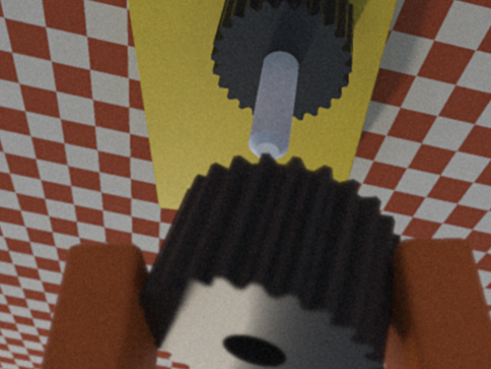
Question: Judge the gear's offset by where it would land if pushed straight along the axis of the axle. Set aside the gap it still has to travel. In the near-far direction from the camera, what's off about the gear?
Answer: It's too near the camera.
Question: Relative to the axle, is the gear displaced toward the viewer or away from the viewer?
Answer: Toward the viewer
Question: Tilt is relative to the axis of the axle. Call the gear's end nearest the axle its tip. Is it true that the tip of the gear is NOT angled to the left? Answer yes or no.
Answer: yes
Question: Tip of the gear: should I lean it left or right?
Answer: Left.
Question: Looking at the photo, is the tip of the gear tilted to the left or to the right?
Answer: To the right.
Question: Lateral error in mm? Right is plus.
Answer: 4.7 mm
